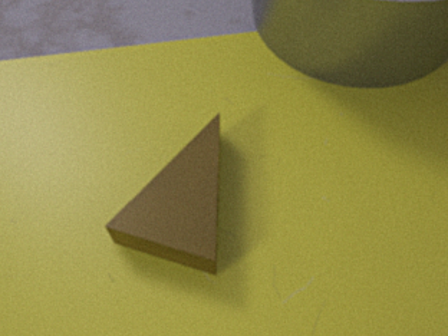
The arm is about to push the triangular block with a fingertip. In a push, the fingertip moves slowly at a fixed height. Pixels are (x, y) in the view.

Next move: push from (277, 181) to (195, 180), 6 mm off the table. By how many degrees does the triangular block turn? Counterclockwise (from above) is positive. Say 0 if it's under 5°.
23
